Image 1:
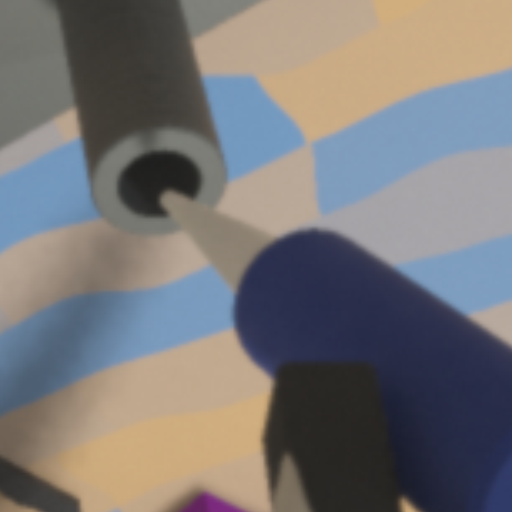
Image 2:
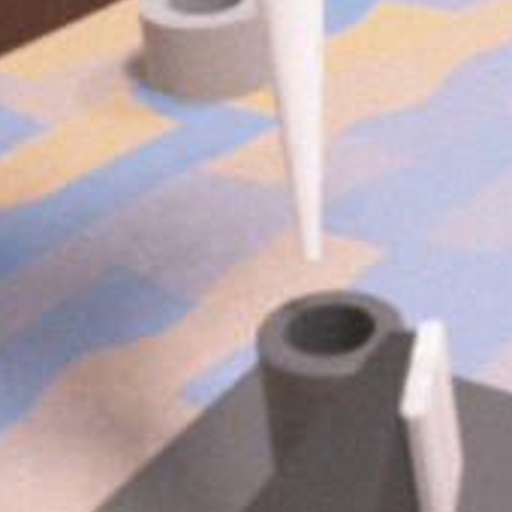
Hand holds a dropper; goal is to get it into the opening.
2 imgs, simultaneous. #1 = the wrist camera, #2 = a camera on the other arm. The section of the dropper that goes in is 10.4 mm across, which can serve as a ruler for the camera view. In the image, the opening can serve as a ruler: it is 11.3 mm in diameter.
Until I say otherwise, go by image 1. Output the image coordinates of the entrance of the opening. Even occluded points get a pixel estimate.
(159, 184)
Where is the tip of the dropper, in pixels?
(168, 199)
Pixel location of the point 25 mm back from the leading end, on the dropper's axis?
(238, 252)
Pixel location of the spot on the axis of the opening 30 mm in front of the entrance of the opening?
(193, 339)
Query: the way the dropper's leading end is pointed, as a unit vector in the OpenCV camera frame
[-0.22, -0.36, 0.91]
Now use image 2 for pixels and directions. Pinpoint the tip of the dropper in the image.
(310, 258)
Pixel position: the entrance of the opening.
(330, 329)
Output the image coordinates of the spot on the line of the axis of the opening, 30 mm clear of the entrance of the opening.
(306, 111)
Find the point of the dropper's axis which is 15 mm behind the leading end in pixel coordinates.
(300, 134)
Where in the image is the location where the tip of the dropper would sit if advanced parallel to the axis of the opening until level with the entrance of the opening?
(316, 314)
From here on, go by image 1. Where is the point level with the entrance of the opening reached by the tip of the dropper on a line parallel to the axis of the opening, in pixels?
(159, 160)
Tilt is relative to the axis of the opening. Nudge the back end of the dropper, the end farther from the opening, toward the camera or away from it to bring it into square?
Away from it
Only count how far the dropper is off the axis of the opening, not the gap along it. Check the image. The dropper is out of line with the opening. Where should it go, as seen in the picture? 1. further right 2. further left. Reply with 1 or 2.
2
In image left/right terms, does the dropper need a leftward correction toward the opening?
Yes
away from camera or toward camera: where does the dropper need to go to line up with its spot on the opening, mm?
away from camera, 4 mm
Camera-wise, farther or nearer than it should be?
Nearer
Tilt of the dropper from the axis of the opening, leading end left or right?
left
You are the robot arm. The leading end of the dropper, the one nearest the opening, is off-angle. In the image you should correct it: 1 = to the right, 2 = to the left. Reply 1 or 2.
1
